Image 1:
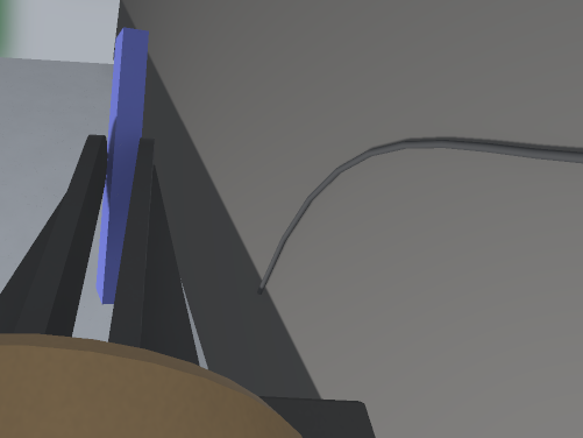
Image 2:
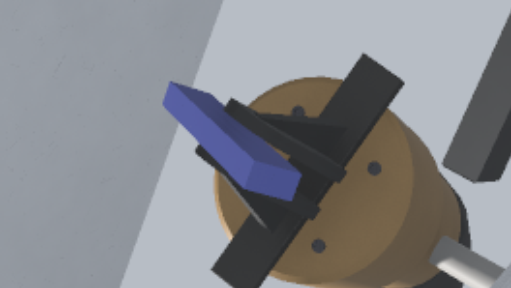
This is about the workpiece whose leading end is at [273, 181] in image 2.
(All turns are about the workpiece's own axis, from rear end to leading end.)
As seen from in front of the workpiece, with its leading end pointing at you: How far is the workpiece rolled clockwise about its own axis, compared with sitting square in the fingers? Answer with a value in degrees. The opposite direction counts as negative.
-16
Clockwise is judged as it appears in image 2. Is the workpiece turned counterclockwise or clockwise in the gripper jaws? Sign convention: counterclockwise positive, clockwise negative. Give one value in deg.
16
